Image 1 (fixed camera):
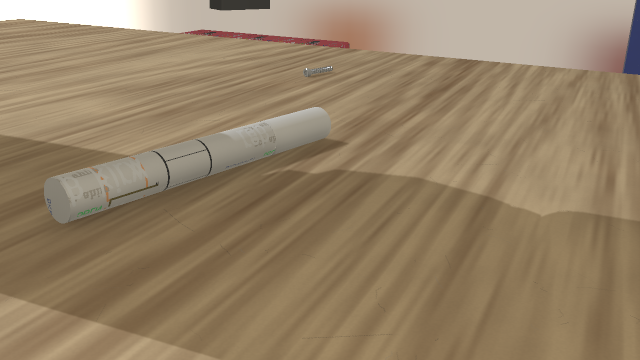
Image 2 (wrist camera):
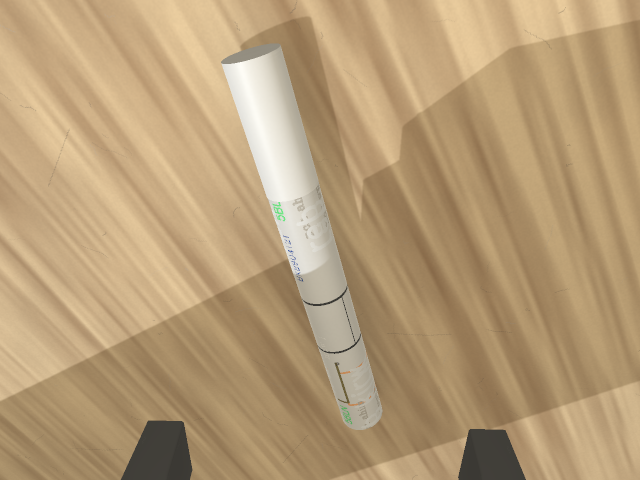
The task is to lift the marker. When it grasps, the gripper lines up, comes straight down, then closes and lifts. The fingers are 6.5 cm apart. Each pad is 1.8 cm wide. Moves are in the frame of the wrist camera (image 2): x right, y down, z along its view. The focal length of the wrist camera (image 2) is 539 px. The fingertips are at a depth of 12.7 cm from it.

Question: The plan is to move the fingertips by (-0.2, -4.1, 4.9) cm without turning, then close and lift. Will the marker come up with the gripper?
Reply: Yes

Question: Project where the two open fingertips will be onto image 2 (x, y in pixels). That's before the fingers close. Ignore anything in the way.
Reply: (217, 265) and (415, 270)

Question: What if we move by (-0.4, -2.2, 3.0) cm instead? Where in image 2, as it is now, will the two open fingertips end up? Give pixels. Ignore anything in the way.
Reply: (200, 334) and (423, 339)

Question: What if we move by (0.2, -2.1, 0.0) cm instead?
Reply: (198, 359) and (473, 366)
